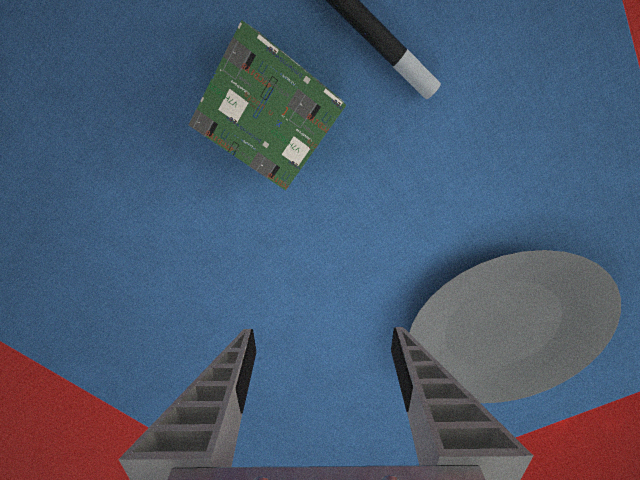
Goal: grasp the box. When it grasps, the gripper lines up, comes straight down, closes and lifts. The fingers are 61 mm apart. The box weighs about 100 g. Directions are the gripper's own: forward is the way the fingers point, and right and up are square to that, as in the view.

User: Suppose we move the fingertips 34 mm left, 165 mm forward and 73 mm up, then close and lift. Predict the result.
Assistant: A finger hits the box on the way in.
